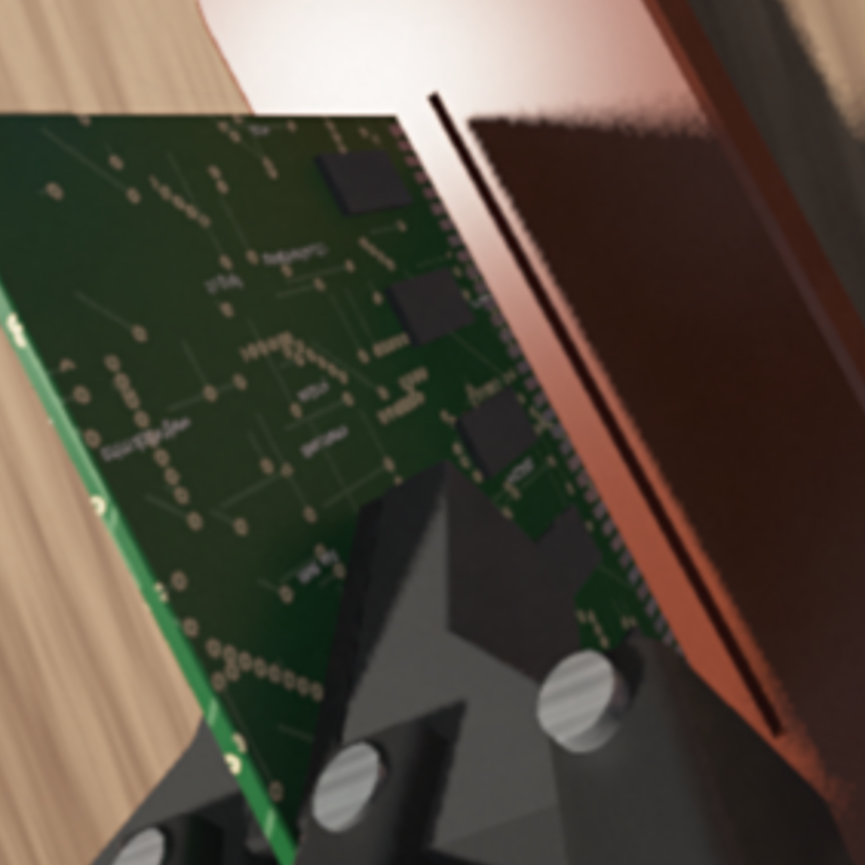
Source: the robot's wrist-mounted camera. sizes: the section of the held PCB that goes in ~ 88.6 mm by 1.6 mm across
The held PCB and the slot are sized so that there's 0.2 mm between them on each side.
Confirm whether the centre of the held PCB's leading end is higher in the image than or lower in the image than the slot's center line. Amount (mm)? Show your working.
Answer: Leading end at x=576, y=461, slot at x=605, y=414
Gap along the axis ≈ 10.7 mm
Pushed straight in, it lands at x=601, y=434
Its miss has a component of 21.0 px down in the image
Scale that way ≈ 7.94 px/mm
Offset = 21.0 / 7.94 = 2.6 mm
Answer: Lower, 2.6 mm
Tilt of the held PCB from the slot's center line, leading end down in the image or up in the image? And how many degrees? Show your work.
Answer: Leading end at x=576, y=461
50 mm back along its center line: x=370, y=662
If it were straight, that would be at x=374, y=676
The difference has a component of 13.5 px up in the image
At about 13.01 px/mm, that's 13.5 / 13.01 = 1.0 mm
Its rear end leans asin(1.0 / 50) = 1° that way, so its leading end points down in the image
Answer: Down, 1°
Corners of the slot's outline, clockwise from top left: x=431, y=110, x=444, y=102, x=780, y=720, x=766, y=725
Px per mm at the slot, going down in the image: 8.0
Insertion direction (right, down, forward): [0.30, -0.16, 0.94]
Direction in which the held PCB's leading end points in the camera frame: [0.30, -0.14, 0.94]
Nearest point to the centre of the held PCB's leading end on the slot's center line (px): x=580, y=439
